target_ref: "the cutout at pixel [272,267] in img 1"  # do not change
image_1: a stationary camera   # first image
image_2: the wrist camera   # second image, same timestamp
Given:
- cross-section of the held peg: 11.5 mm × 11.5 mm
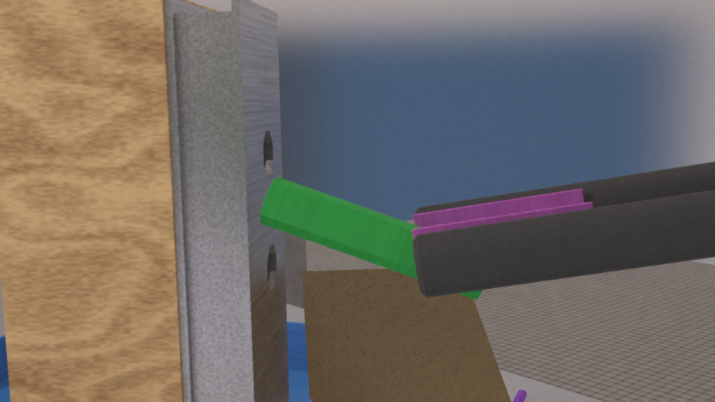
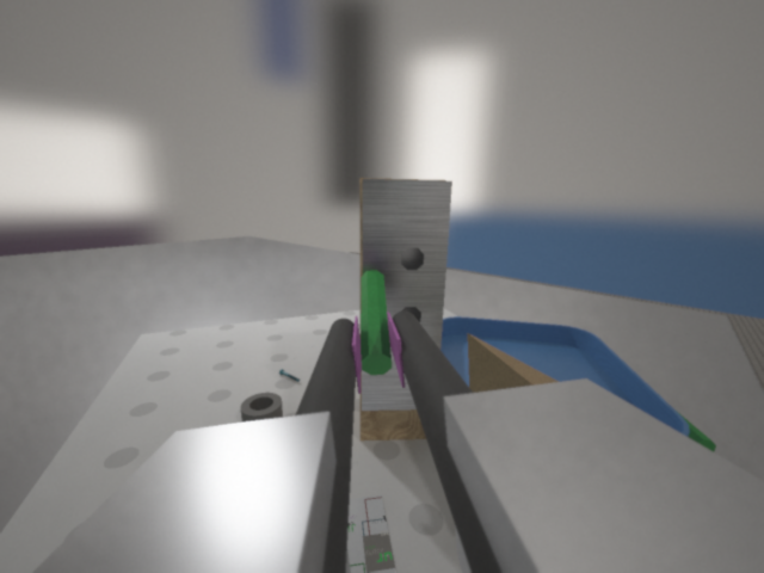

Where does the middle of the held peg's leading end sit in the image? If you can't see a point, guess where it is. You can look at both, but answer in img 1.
[268, 199]

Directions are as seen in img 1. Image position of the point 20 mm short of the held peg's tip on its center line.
[343, 226]

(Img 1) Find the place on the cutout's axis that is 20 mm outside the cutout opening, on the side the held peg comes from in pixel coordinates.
[343, 267]

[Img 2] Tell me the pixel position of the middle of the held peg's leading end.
[372, 280]

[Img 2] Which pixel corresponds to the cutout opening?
[410, 317]

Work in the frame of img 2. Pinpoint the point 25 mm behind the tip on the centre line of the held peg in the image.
[374, 310]

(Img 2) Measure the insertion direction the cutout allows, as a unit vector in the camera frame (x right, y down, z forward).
[-0.06, -0.26, 0.96]

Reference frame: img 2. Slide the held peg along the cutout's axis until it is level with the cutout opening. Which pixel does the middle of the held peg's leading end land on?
[372, 278]

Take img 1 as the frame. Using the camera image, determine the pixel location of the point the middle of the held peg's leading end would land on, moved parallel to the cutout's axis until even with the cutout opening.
[251, 199]

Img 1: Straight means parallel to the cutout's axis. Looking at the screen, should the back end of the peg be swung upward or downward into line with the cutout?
upward

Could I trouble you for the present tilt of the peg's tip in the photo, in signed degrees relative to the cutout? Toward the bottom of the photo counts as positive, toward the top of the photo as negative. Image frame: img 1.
-19°

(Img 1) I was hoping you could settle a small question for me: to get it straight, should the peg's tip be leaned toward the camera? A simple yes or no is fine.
No

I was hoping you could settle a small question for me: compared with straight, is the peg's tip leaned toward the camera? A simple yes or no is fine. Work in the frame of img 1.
Yes

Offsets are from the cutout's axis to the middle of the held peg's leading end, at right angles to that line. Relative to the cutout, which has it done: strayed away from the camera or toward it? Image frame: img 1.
toward
